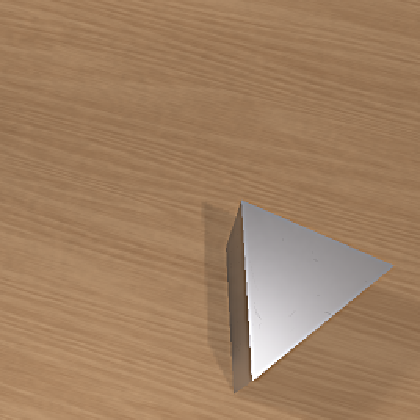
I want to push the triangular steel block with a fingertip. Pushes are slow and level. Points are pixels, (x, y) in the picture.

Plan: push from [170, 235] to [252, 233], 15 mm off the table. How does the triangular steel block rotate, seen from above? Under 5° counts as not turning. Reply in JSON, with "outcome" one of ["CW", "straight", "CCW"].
{"outcome": "CW"}
